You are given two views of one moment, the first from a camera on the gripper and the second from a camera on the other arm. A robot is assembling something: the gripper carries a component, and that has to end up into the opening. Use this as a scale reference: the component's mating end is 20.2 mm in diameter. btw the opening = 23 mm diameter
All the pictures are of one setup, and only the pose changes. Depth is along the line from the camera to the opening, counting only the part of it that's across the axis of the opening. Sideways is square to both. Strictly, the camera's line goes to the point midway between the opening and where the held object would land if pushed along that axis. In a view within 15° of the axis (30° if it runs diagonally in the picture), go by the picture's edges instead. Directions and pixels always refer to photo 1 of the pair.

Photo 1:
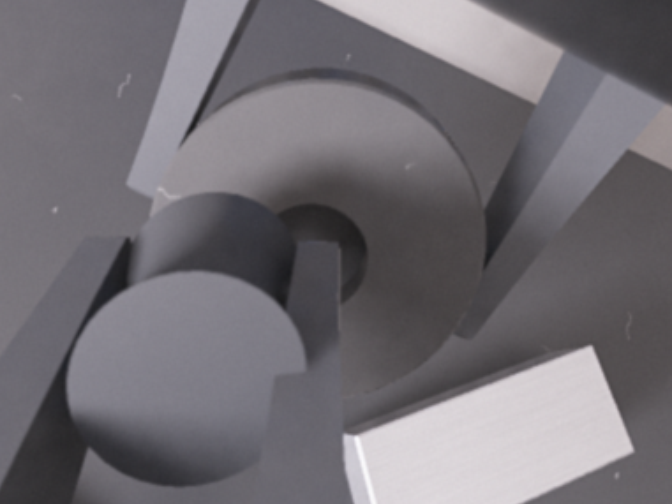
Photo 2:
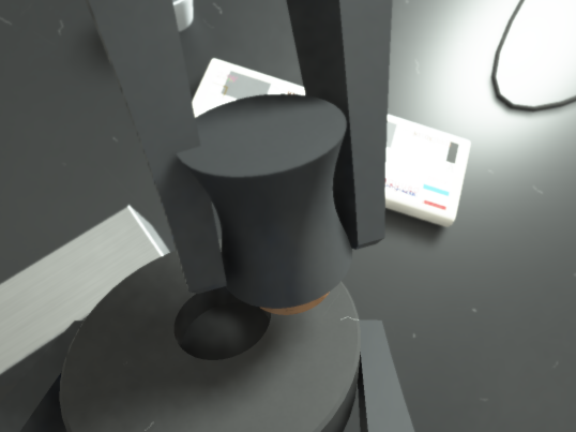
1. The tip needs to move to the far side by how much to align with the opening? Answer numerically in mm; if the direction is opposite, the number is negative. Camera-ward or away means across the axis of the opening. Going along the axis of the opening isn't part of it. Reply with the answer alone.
3

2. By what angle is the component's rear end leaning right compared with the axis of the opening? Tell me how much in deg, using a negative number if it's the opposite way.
5

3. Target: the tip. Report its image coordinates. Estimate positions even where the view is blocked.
(218, 253)

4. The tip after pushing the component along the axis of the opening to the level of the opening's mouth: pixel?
(229, 227)

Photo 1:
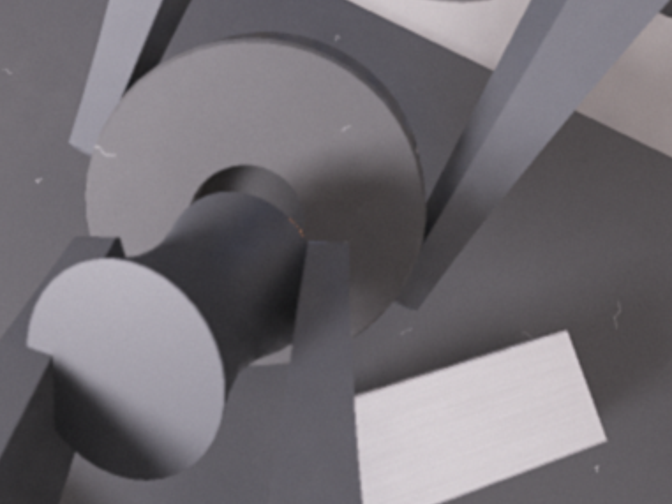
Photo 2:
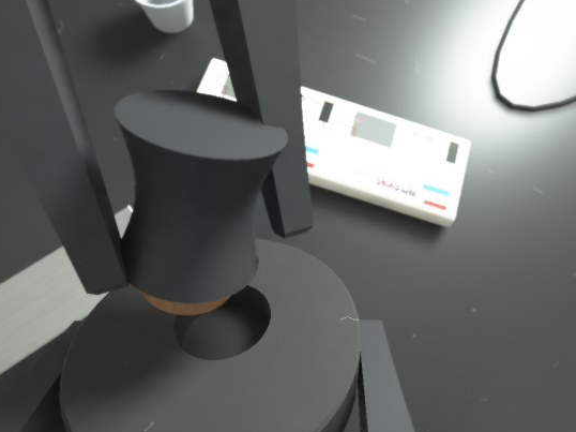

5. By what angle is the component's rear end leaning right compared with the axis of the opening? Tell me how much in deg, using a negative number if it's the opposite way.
-15

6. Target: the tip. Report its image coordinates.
(260, 257)

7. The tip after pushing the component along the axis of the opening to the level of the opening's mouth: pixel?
(273, 228)
